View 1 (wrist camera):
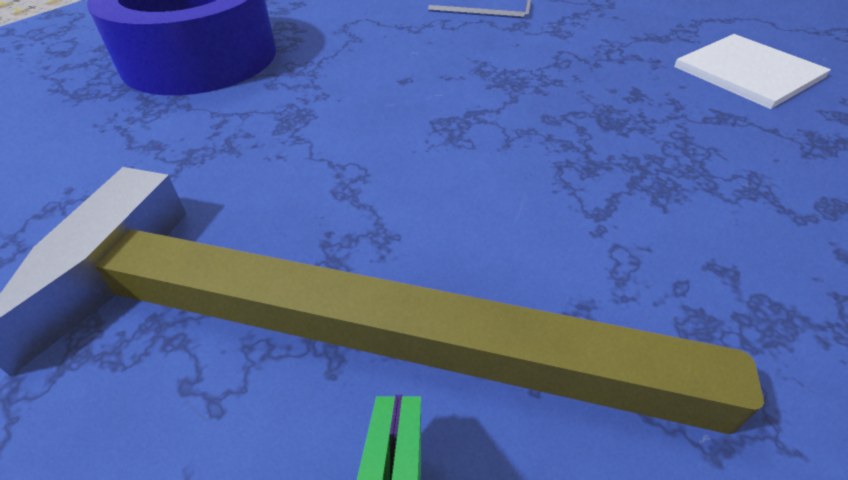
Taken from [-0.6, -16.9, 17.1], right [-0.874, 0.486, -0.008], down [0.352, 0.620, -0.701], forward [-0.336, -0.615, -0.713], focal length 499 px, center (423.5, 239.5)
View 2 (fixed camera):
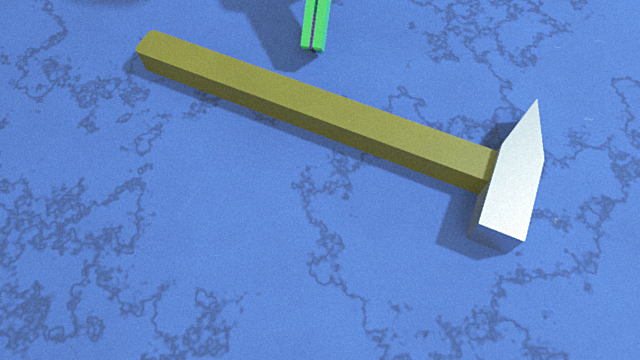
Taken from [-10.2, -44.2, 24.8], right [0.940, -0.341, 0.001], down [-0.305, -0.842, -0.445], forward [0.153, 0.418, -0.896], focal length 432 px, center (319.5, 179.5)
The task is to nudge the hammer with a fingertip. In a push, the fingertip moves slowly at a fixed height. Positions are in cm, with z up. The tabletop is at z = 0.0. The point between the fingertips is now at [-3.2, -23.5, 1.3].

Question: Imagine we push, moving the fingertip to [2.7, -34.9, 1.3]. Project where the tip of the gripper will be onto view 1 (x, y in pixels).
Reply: [151, 265]

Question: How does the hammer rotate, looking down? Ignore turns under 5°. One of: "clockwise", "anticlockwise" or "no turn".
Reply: anticlockwise
